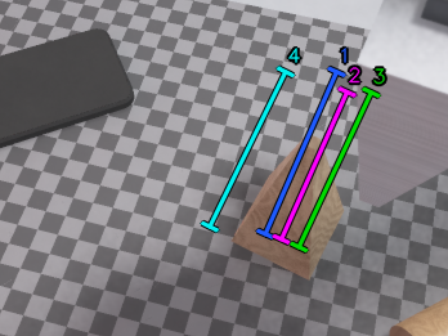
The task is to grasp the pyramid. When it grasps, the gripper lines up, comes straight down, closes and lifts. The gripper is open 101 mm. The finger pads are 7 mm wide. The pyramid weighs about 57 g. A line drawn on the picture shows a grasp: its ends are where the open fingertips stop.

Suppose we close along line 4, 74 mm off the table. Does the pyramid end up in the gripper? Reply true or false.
false
